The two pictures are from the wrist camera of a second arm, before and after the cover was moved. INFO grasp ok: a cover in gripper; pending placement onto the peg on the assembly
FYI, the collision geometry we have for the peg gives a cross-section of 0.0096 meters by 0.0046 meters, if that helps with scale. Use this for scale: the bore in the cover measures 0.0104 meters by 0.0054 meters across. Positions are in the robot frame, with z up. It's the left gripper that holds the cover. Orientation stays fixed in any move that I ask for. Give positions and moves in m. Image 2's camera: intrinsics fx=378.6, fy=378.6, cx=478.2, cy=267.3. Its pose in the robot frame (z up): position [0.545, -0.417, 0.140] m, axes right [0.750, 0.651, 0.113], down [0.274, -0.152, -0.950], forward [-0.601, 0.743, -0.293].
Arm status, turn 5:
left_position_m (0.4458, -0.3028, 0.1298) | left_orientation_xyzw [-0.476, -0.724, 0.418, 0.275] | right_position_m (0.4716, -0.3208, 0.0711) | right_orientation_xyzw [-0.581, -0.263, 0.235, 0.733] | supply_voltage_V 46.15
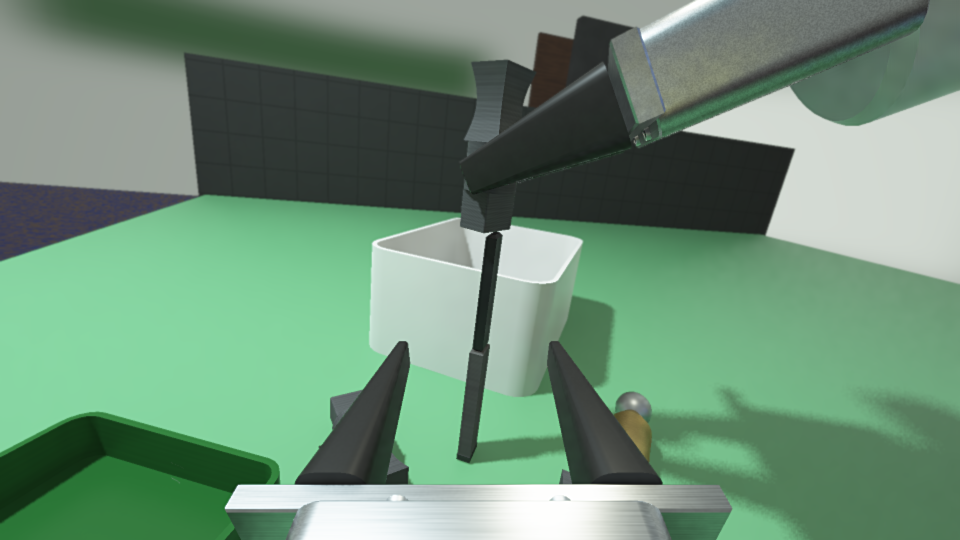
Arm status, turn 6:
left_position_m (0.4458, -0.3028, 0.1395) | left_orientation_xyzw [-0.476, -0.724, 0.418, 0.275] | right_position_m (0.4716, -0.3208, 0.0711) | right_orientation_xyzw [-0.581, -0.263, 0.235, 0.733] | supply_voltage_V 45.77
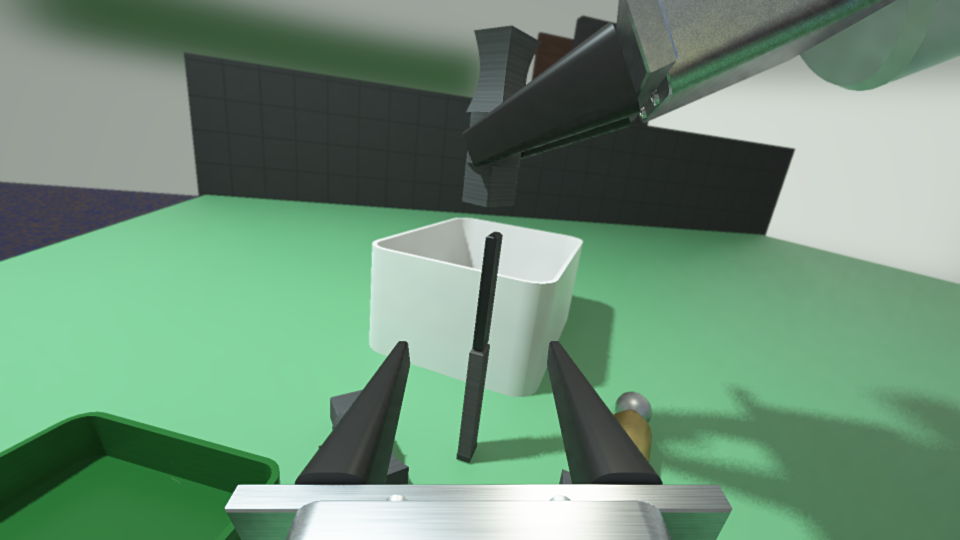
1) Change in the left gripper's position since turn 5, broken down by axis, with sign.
(0.0000, 0.0000, 0.0097)

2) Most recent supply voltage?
45.77 V

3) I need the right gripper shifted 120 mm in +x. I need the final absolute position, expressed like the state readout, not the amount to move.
(0.5916, -0.3208, 0.0711)
